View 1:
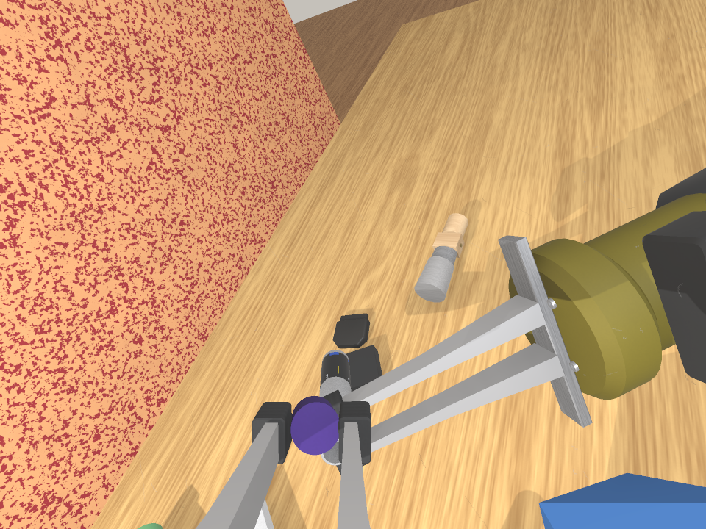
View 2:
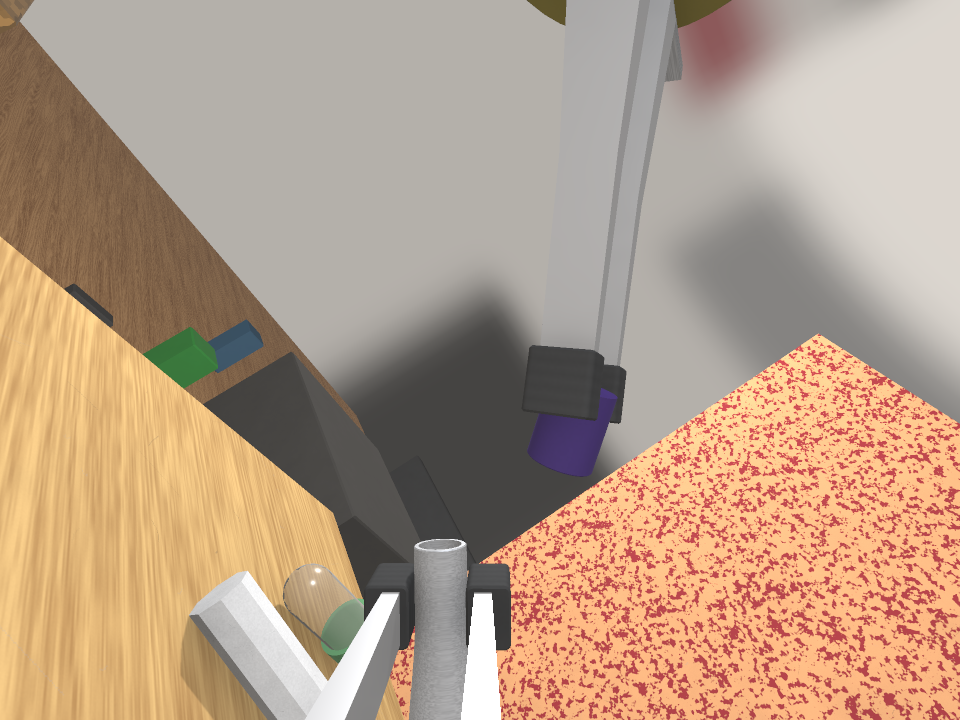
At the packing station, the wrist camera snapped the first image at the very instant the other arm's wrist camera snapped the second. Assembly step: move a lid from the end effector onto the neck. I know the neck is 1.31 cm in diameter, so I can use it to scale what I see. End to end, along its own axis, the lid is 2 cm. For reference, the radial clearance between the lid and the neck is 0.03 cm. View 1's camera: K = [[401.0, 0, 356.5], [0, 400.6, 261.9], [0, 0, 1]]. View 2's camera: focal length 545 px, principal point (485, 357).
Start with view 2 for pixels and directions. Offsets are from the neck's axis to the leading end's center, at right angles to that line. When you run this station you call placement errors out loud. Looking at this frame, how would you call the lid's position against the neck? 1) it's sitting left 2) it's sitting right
2
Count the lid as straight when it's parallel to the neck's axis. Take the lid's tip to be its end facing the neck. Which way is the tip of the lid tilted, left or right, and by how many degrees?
Left, 18.5 degrees
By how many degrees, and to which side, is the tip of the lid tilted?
18.5° to the left
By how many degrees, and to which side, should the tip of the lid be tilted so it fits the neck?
18.5° to the right
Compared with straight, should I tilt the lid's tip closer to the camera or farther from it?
Closer to the camera.
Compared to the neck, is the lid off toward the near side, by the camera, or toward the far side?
Toward the near side, 4.5 mm.
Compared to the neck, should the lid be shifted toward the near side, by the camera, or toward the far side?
Toward the far side, 4.5 mm.
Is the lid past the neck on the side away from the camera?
No
